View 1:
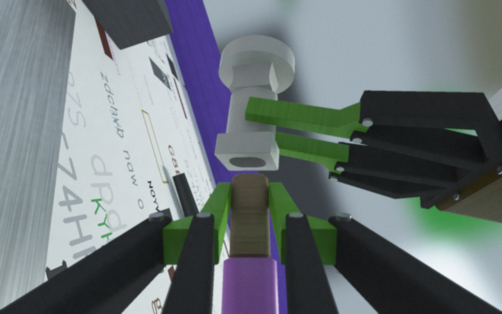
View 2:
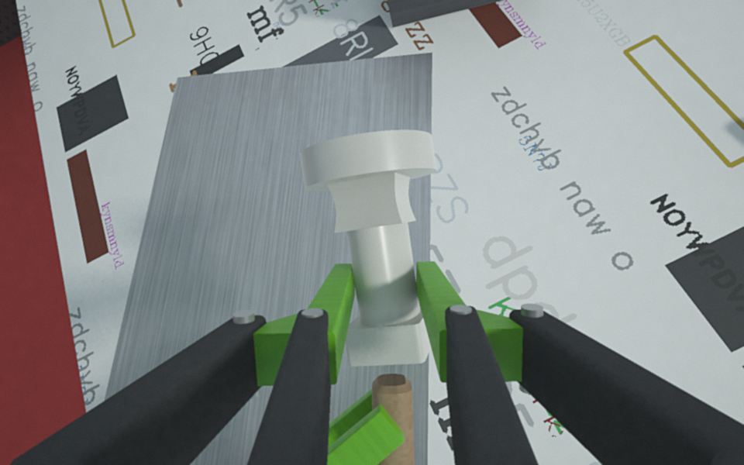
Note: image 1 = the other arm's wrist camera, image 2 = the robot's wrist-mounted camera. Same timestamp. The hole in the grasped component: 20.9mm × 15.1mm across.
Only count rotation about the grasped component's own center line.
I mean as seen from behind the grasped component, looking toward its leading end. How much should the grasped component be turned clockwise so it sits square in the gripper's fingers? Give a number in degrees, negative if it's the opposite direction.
-14
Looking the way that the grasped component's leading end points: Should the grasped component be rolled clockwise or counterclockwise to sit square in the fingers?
counterclockwise
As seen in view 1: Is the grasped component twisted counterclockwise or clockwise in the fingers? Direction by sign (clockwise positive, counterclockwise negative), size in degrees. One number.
-14
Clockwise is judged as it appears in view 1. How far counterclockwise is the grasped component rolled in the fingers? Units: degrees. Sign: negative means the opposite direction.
14
